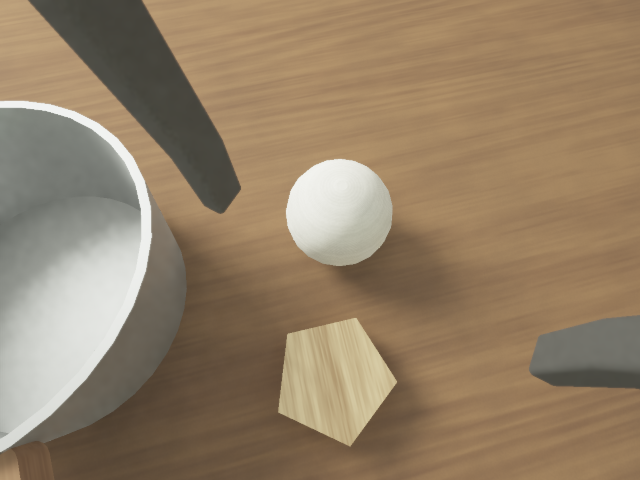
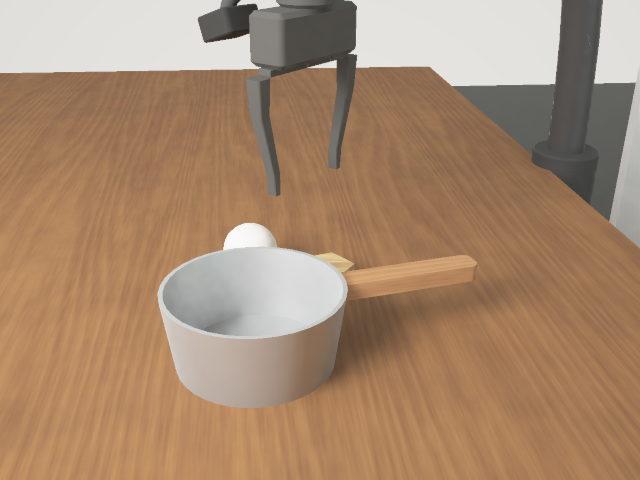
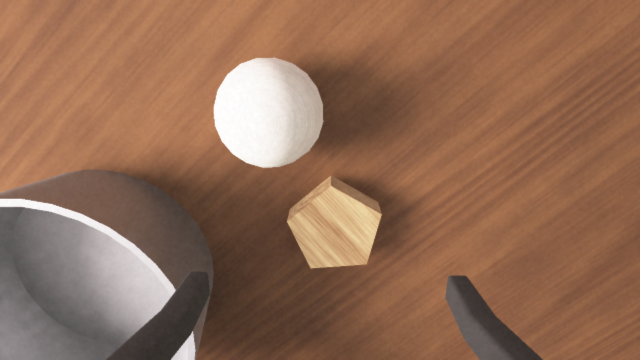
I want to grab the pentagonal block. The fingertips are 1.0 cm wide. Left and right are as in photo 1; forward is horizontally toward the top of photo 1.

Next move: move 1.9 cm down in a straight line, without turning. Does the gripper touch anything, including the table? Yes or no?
No
